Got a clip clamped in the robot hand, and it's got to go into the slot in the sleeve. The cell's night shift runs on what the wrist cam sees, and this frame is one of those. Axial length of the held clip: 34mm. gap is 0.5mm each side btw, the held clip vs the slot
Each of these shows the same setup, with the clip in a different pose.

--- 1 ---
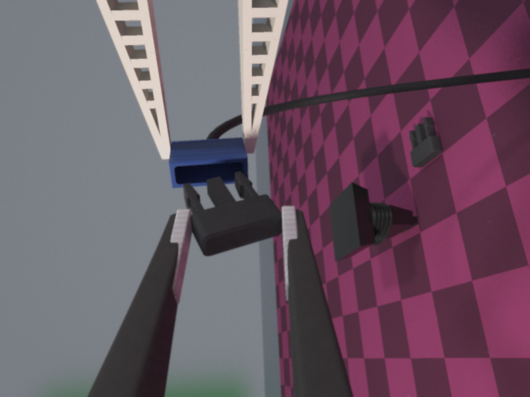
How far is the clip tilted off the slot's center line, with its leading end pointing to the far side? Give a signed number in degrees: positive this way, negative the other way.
-8.7
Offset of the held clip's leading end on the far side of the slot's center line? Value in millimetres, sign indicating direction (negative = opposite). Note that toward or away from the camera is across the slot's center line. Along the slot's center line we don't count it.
3
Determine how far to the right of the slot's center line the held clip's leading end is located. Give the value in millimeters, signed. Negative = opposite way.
1
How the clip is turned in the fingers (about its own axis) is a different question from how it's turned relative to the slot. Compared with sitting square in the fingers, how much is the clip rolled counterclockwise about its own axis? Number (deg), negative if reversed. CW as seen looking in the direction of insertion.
-6.1
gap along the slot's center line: 5 mm

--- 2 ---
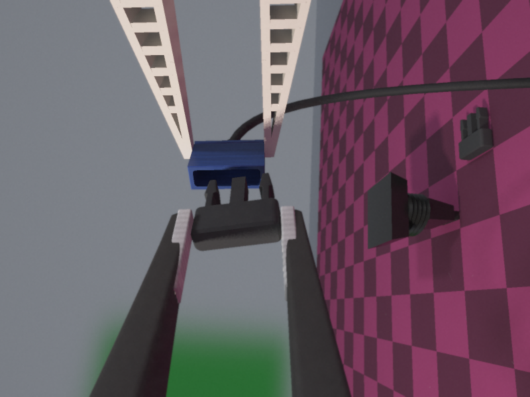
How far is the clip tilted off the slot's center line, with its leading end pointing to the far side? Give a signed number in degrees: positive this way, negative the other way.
0.0
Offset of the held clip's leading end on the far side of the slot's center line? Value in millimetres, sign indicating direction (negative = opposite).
-1
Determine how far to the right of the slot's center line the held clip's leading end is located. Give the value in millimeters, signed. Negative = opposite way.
6
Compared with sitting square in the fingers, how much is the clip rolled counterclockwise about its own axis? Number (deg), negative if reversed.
7.0
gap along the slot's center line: 5 mm

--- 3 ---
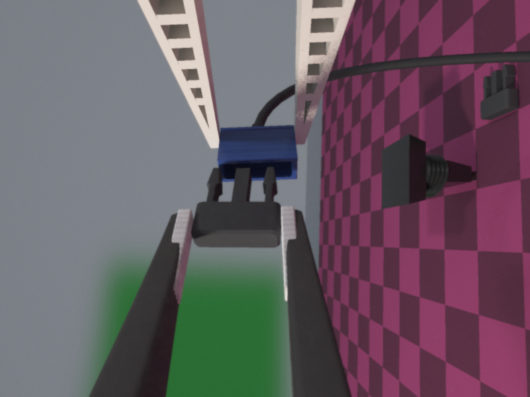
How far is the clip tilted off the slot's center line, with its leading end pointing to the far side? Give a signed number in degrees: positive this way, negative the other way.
-3.5
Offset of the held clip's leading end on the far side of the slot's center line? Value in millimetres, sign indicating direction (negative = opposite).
1
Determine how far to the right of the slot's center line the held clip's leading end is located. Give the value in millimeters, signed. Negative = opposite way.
-6
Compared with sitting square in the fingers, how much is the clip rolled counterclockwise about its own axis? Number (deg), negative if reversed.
2.6
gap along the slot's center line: 1 mm

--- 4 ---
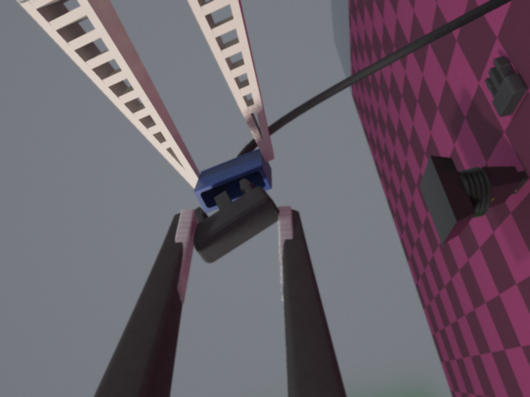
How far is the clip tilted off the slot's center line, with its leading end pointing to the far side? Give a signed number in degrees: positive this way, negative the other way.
10.6
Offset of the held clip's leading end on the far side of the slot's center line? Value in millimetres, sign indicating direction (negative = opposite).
2
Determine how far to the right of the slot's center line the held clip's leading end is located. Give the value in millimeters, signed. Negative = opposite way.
-3
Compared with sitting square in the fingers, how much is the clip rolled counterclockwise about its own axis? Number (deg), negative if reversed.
27.5
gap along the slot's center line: 8 mm

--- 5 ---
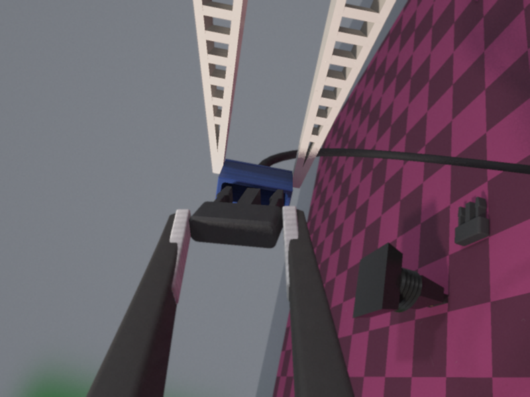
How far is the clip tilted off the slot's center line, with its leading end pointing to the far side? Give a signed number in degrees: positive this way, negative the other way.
0.6
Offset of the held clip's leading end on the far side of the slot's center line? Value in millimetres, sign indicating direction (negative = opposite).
-2
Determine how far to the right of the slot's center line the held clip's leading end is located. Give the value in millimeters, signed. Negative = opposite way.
0
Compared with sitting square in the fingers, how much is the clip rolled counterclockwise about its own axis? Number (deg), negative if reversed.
-0.4
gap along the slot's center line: 4 mm

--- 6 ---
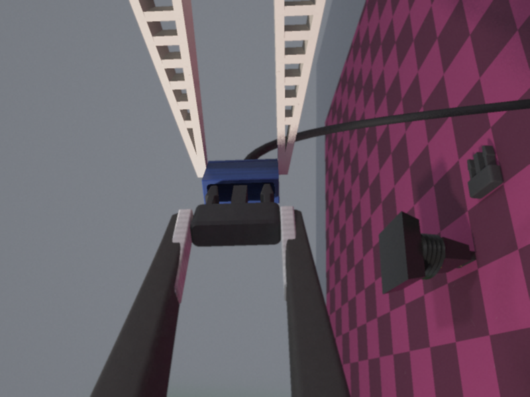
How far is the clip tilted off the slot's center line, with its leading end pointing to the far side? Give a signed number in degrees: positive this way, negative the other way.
0.0
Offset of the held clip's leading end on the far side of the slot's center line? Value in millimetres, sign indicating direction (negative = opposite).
0
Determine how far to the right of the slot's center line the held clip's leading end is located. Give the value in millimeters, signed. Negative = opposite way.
0
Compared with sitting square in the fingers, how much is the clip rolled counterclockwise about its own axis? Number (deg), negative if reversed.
0.0
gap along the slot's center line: 1 mm

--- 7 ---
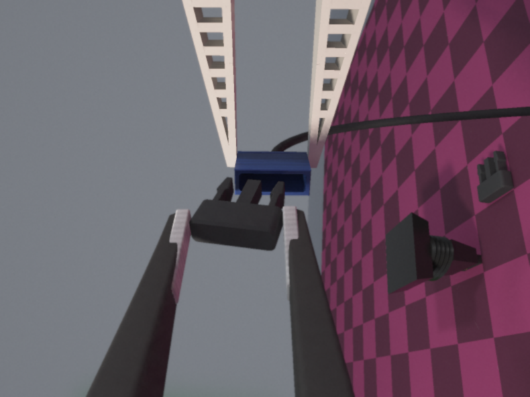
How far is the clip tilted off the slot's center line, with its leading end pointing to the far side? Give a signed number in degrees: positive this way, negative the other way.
-7.7
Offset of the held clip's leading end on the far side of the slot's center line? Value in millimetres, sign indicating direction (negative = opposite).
0
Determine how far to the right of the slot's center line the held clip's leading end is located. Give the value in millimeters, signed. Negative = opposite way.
-7
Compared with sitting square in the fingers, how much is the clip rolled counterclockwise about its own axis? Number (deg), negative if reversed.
0.9
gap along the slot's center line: 4 mm

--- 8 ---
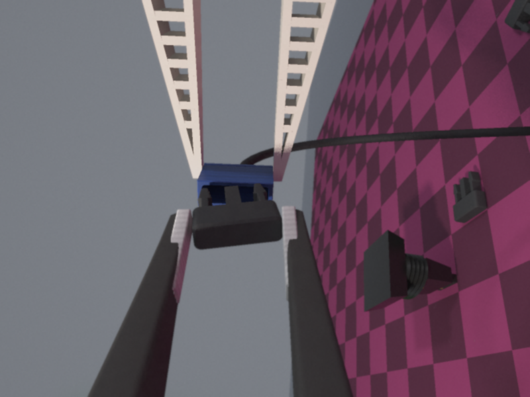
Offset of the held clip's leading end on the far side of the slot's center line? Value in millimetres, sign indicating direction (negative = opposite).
-1
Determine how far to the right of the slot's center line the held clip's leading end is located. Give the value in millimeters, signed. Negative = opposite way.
-2
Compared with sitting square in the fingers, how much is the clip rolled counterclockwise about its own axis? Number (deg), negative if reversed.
-0.1
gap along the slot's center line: 2 mm
